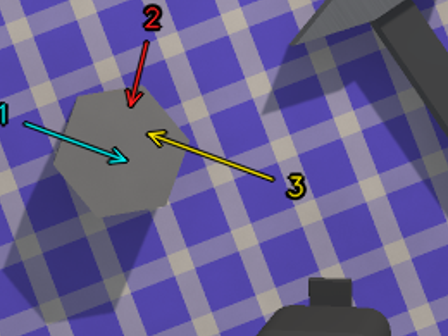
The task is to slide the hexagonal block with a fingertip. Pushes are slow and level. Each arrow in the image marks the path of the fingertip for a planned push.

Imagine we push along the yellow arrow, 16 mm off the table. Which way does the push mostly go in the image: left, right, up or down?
left

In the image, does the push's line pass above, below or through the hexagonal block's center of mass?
Above it

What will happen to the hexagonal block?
It slides, and turns counterclockwise by about 25° (seen from above).
